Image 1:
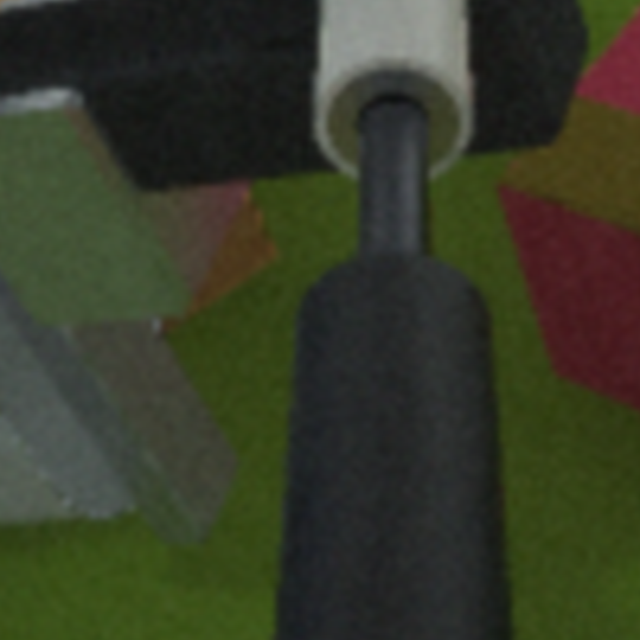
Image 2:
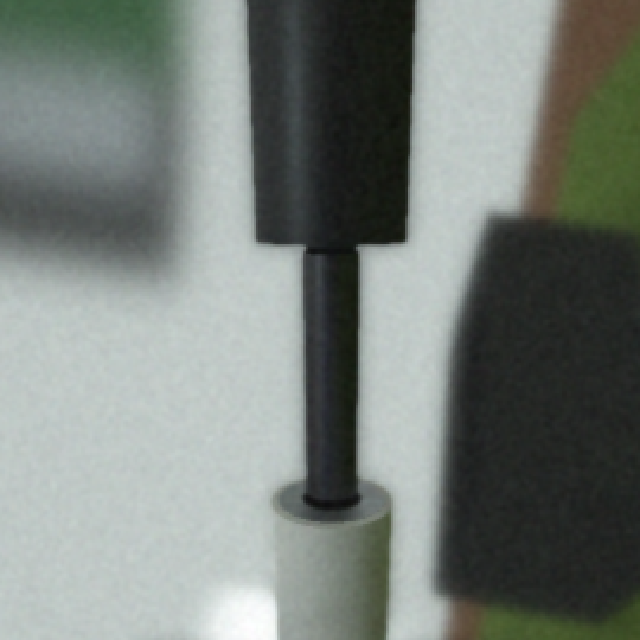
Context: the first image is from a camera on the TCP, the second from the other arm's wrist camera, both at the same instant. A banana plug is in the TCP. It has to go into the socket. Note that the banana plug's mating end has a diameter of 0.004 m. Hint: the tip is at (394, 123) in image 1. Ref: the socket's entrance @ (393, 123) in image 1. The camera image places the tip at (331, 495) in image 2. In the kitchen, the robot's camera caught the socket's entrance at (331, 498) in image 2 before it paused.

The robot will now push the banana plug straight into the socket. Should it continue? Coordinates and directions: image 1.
Yes. It's lined up and straight, so slide it straight in.
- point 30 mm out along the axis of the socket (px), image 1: (391, 506)
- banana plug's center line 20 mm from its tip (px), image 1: (394, 355)
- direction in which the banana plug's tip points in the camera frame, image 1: [0.01, -0.61, 0.79]
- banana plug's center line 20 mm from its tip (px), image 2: (331, 210)
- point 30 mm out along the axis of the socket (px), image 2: (331, 31)
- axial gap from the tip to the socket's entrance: 0.2 mm
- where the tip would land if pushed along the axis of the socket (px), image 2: (331, 497)
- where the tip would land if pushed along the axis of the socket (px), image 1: (394, 122)
